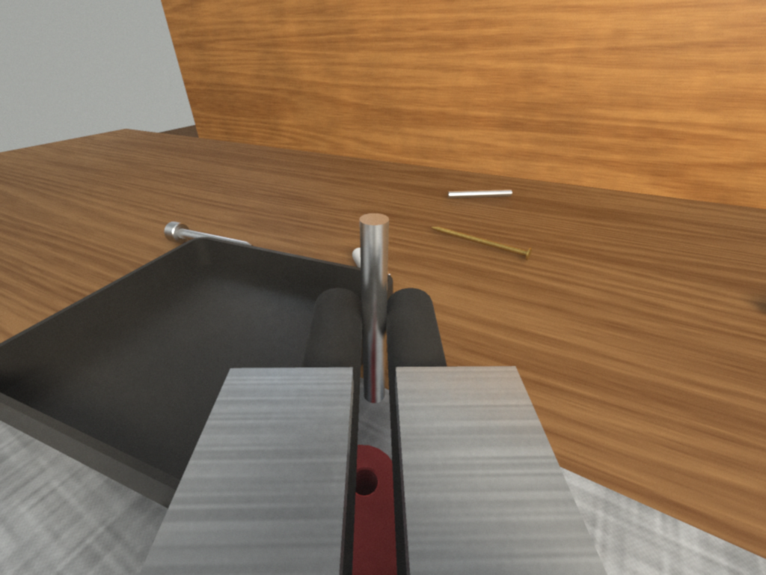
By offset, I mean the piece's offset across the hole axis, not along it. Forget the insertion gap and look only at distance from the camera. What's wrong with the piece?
Too far from the camera.
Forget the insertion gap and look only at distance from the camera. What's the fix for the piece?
Move it toward the camera.
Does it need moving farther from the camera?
No.
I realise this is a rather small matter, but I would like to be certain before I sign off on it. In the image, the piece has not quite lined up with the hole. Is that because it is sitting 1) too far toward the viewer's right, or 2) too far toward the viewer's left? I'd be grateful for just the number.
1
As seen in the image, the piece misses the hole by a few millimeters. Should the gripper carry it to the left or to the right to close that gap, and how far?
To the left, 4 mm
